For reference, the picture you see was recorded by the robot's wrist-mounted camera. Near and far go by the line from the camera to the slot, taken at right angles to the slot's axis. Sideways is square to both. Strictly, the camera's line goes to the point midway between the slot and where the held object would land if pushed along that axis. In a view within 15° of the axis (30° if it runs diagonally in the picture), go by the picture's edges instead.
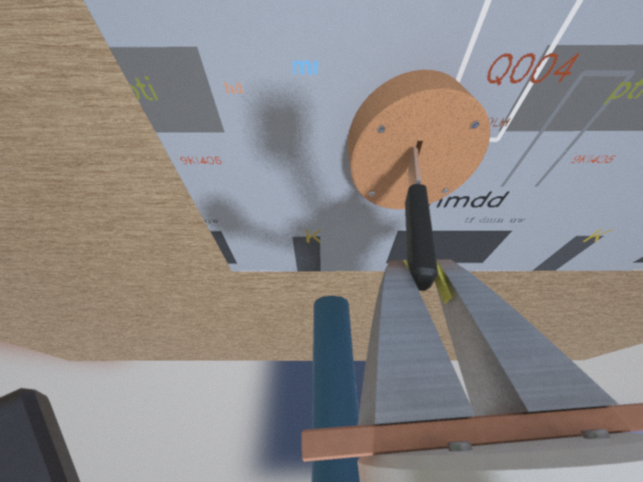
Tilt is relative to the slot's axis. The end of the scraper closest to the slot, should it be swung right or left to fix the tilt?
It should be swung left.

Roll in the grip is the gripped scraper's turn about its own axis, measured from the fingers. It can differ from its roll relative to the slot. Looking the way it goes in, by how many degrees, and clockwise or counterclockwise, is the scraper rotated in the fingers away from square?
It's rotated 6.4° counterclockwise away from square.

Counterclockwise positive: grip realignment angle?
-6.4°

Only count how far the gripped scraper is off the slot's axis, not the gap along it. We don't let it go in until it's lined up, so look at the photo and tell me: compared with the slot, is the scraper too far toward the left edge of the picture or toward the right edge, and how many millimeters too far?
Toward the left edge, 2.8 mm

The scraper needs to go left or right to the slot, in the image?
Right

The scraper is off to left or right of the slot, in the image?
Left

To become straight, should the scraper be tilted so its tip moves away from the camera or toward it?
It should be tilted so its tip moves toward the camera.

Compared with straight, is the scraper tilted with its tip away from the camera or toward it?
It's tilted with its tip away from the camera.

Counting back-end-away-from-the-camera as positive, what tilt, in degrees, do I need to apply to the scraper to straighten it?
7.5 degrees
